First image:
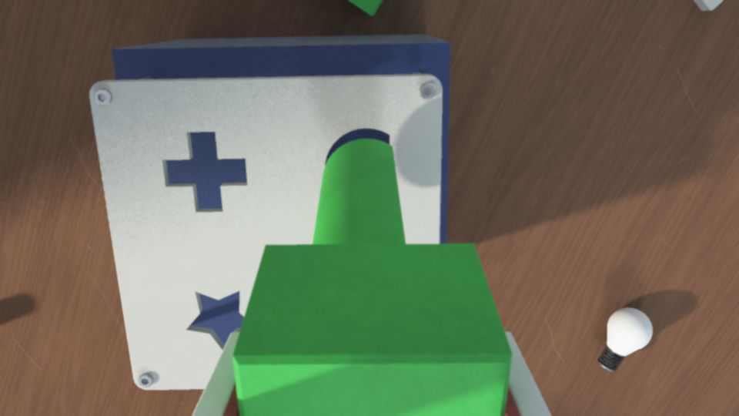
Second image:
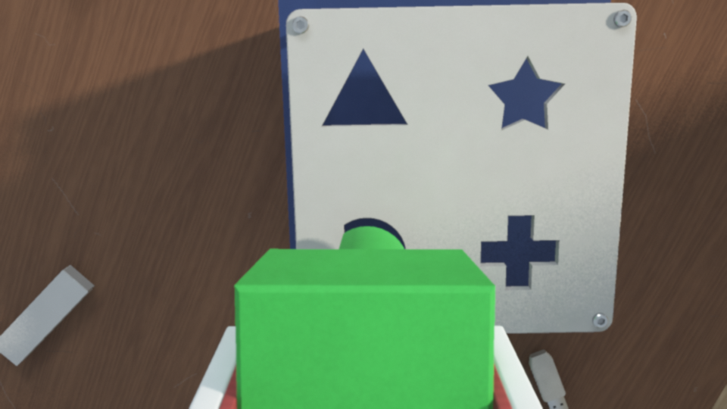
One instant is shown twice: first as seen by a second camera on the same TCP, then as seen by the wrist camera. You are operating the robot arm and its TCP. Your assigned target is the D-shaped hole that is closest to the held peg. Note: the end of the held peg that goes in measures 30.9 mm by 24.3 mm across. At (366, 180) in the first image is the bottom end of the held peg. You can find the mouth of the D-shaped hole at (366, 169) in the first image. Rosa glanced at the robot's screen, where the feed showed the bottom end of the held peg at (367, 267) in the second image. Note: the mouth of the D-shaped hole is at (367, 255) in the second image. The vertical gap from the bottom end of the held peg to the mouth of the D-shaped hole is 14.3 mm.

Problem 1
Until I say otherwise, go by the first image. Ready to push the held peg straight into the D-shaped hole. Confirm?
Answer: No. Swing the held peg's back end 7° up in the image, pivoting on its tip. Then guide it straight in.
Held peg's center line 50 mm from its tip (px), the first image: (368, 249)
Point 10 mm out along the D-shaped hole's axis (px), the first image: (366, 176)
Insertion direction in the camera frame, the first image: [0.00, -0.30, 0.95]
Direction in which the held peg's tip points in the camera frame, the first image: [-0.01, -0.43, 0.90]
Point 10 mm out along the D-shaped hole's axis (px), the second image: (367, 264)
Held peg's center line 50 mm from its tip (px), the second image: (366, 301)
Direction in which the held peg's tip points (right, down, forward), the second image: [0.01, -0.09, 1.00]
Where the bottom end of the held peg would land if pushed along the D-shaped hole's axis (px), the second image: (366, 255)
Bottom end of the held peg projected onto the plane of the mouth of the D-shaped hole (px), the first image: (366, 170)

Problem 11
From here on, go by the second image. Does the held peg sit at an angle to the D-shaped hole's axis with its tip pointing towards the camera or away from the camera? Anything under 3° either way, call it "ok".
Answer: Away
